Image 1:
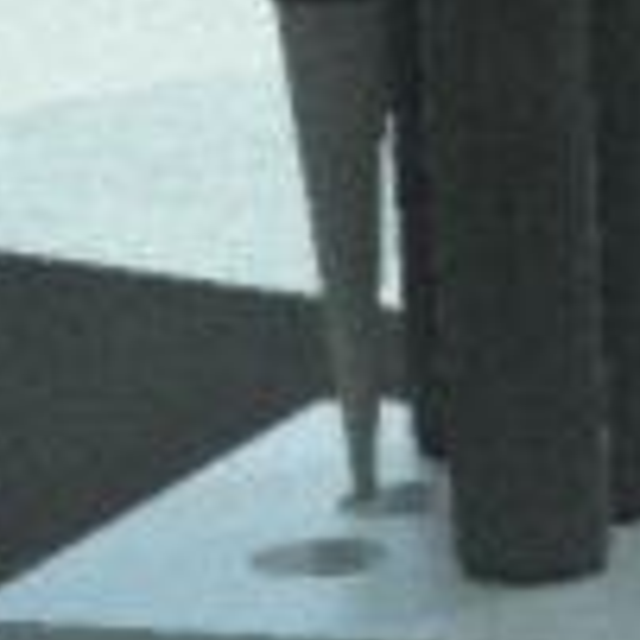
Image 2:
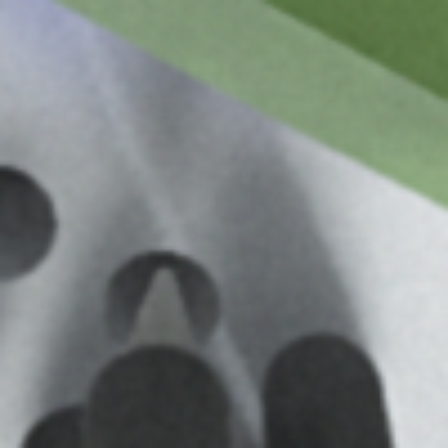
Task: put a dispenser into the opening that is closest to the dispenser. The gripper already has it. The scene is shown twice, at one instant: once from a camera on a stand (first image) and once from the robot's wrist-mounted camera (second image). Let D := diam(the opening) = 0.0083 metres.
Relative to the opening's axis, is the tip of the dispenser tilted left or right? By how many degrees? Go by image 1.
0.0 deg
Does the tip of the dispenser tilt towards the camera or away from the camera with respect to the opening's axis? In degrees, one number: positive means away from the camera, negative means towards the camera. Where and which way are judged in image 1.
0.1
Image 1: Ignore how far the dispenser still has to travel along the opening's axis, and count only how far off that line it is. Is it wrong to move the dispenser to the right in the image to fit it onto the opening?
No
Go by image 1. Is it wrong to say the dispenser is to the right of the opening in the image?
Yes
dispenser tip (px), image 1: (366,499)
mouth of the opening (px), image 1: (404,499)
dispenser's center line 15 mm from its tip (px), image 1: (348,247)
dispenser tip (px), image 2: (164,277)
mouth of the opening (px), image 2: (161,308)
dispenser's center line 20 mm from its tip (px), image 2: (160,362)
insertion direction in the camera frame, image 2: [-0.03, -0.39, 0.92]
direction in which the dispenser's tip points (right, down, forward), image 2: [-0.03, -0.39, 0.92]
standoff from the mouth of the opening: 0 mm
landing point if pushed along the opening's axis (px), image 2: (164,276)
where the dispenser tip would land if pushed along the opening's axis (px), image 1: (366,502)
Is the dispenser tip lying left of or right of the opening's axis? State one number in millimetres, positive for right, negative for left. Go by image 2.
0
